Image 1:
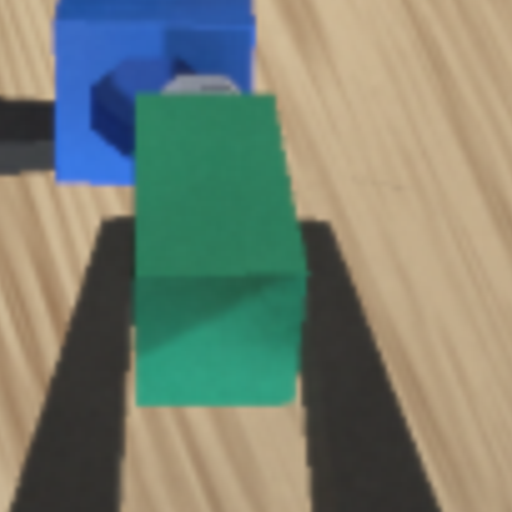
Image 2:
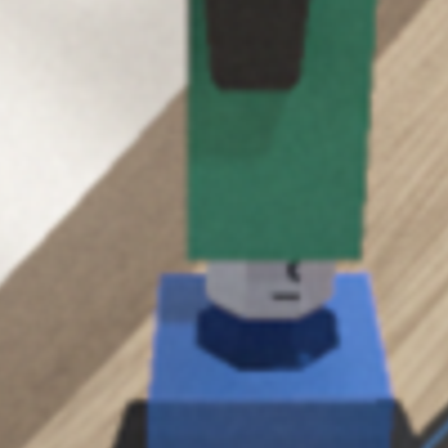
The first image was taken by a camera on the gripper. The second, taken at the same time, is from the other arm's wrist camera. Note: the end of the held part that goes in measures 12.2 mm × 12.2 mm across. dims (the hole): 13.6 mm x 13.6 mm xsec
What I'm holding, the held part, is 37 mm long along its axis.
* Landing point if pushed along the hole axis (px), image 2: x=269, y=301
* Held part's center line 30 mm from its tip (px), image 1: x=214, y=296
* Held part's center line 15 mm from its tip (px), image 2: x=273, y=150

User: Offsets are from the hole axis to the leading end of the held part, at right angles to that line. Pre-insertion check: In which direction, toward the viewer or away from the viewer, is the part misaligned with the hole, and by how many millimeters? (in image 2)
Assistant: Away from the viewer, 5 mm
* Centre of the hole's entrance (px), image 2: x=267, y=329
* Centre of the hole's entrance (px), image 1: x=152, y=109
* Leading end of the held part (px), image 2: x=269, y=287
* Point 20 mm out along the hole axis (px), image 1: x=150, y=216
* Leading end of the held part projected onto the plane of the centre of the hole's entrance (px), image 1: x=198, y=112
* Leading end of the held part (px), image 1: x=199, y=120
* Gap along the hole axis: 2 mm
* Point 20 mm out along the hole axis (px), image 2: x=272, y=143
